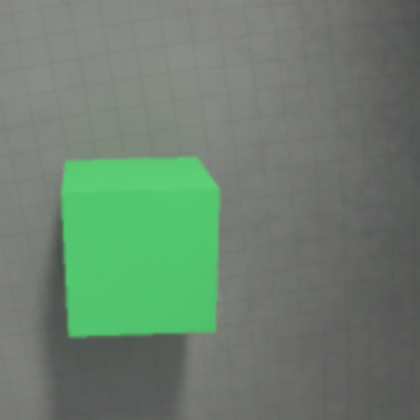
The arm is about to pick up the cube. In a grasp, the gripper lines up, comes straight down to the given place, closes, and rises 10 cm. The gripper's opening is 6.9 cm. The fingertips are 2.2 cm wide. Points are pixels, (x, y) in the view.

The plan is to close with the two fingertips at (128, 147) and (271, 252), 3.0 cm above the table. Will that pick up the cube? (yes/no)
no
